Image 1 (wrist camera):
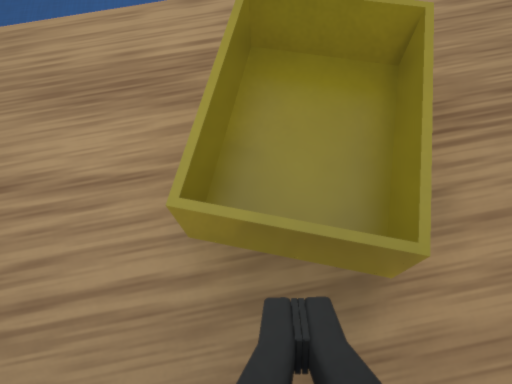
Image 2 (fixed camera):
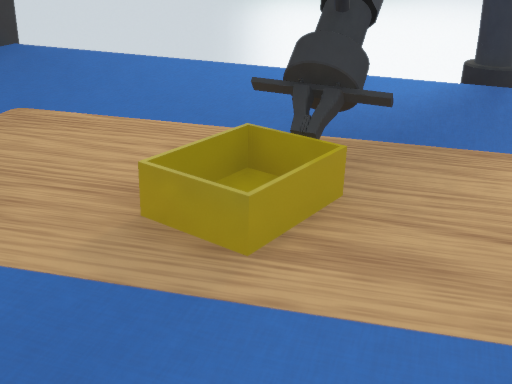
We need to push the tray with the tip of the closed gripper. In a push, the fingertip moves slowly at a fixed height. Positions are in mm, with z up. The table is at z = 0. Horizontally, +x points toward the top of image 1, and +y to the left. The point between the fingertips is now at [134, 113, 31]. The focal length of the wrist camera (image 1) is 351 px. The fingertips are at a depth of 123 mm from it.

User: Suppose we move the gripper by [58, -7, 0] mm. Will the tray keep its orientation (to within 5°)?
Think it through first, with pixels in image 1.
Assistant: The push goes from [296, 314] to [307, 167].
In image 1, it goes mostly up.
The center of mass is at [310, 126]. Projected to the push's height, it's at [314, 106].
The push's line passes through the center of mass.
Pushing up, through the center of mass, slides it with almost no turn.
Answer: Yes

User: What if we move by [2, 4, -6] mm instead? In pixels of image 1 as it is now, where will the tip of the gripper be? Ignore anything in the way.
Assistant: [283, 308]

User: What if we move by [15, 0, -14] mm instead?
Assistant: [292, 278]
